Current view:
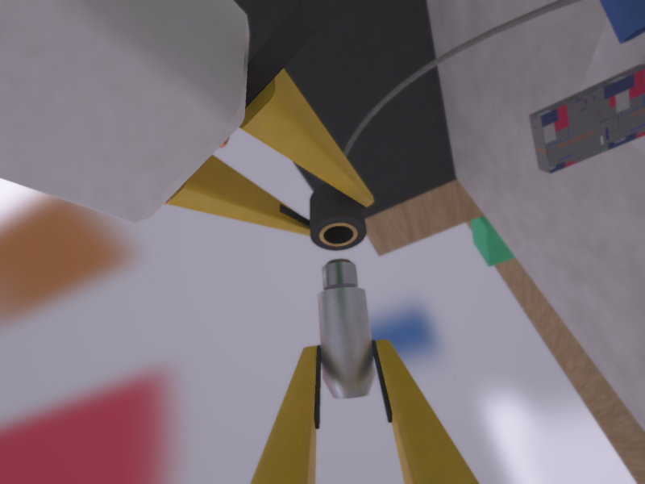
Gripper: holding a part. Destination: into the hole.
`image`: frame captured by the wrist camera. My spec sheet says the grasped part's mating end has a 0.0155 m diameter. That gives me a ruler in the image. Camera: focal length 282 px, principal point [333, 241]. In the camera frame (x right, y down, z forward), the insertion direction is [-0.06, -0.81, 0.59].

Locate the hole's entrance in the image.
[338, 235]
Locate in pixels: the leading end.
[338, 262]
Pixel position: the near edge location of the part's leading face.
[338, 258]
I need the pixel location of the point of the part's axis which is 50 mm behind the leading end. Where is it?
[350, 386]
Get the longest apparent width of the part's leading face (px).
24 px
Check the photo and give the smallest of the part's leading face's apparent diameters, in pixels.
8 px
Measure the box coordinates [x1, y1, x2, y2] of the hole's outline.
[323, 225, 353, 243]
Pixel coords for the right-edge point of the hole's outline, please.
[353, 233]
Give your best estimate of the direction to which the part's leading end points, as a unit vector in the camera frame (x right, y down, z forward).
[-0.08, -0.92, 0.39]
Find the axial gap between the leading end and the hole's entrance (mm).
22 mm
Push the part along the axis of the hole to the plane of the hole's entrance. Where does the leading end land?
[335, 225]
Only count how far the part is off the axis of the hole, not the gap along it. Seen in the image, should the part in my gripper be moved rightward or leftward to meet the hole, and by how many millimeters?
Rightward, 1 mm
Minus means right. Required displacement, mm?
-1 mm
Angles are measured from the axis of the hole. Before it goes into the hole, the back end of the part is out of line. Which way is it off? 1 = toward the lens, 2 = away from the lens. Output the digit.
2
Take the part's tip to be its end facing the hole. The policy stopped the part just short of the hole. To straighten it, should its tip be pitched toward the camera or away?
Its tip should be pitched away from the camera.
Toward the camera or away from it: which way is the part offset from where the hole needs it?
Toward
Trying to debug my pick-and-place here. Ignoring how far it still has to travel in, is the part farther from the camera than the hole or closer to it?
Closer
